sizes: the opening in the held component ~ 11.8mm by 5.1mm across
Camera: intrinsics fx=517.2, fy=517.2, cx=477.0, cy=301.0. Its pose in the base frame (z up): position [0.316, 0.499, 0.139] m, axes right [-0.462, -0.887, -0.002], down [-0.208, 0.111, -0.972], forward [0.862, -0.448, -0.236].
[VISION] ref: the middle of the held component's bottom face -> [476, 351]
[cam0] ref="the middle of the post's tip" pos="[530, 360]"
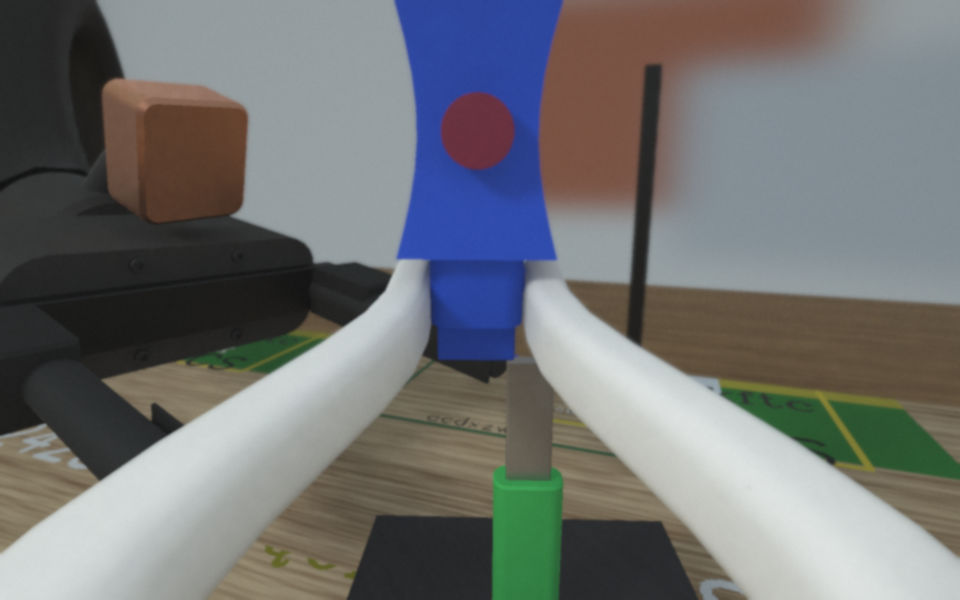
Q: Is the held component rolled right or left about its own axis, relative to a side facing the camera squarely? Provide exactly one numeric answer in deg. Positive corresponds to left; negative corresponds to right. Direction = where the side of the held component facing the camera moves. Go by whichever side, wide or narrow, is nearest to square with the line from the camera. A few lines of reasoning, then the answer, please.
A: Across its leading end, its midline runs from [439, 351] to [513, 351]
Square to the camera, that would run from [439, 351] to [513, 351]
So it's rolled about 0°
=> 0

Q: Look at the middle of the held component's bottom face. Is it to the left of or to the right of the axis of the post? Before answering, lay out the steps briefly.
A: Leading end at [476, 351], post at [530, 360]
Gap along the axis ≈ 5.4 mm
Pushed straight on, it lands at [476, 375]
Its miss has a component of 54.0 px left
Scale that way ≈ 4.51 px/mm
Offset = 54.0 / 4.51 = 12.0 mm
=> left

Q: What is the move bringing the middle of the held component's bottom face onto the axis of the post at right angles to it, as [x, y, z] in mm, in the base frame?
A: [2.6, -15.4, 0.0]

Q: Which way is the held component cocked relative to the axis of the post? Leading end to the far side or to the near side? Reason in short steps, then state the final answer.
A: If it were straight, the held component would be seen about 71° from end-on
It's seen about 66° from end-on
Its top leans 71 - 66 = 5° to the near side, so its leading end points to the far side
=> far side

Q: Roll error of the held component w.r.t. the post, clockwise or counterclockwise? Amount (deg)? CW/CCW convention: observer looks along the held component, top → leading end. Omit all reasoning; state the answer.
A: 2° counterclockwise

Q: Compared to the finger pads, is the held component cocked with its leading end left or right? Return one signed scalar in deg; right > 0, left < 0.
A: 0

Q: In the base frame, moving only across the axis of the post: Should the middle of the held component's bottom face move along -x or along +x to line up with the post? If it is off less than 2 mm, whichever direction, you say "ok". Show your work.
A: Move right ≈ 12.0 mm, along [-0.51, -0.86, 0.00]
Move to the far side ≈ 10.1 mm, along [0.86, -0.51, 0.00]
x: 12.0 × -0.51 + 10.1 × 0.86 = 2.6 mm
=> +x

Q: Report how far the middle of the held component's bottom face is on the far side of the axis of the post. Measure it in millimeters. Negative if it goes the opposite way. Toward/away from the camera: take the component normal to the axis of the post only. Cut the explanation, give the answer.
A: -10.1

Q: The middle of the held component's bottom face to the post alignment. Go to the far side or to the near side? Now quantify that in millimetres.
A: 10.1 mm to the far side

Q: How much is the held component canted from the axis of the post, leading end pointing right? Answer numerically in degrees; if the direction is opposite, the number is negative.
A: -1

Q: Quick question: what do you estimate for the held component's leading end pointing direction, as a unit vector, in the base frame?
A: [0.08, -0.03, -1.00]

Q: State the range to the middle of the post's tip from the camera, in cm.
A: 12.1 cm

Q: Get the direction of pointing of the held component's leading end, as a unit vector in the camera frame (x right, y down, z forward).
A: [-0.01, 0.95, 0.32]

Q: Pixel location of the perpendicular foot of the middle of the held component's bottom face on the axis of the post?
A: [531, 338]

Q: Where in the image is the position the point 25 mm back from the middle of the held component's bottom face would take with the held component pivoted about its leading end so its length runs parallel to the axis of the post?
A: [475, 232]
